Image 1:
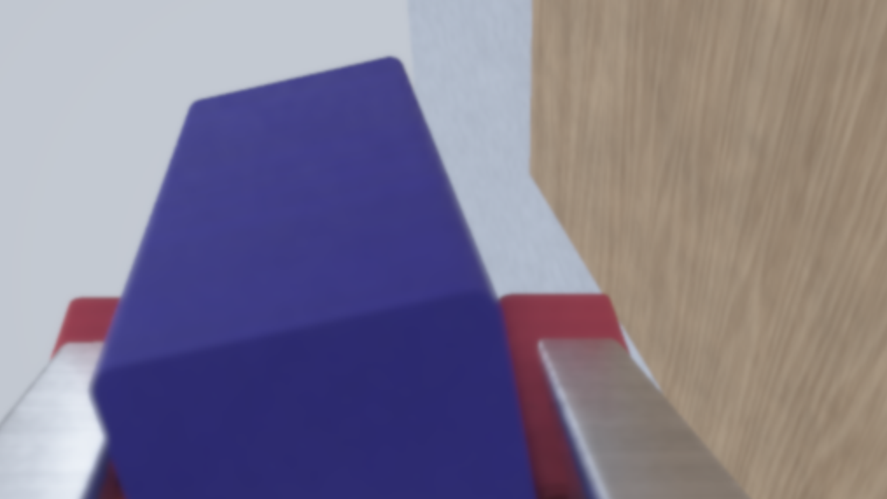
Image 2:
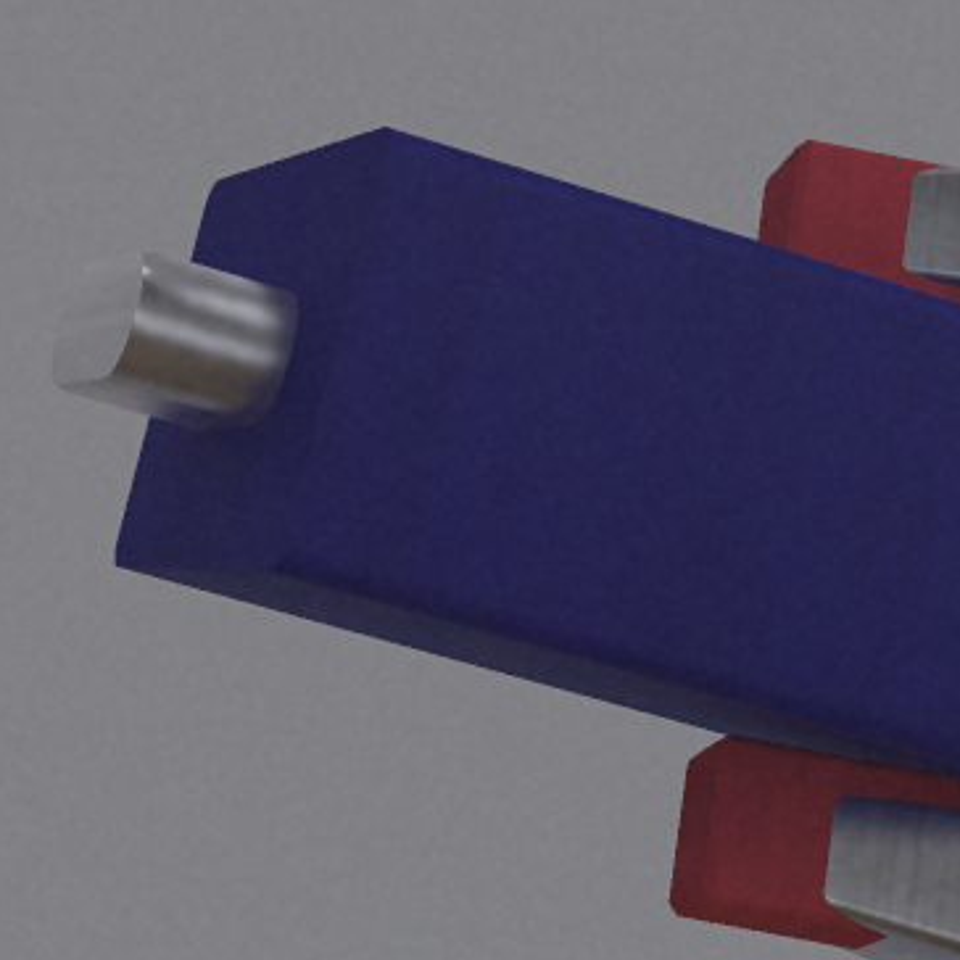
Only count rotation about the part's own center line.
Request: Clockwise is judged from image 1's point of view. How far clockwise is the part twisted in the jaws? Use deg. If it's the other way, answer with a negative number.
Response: -12
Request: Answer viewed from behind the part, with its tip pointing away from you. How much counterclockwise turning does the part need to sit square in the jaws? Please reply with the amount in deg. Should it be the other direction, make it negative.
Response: -12
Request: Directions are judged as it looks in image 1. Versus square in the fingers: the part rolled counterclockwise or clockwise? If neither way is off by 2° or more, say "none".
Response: counterclockwise
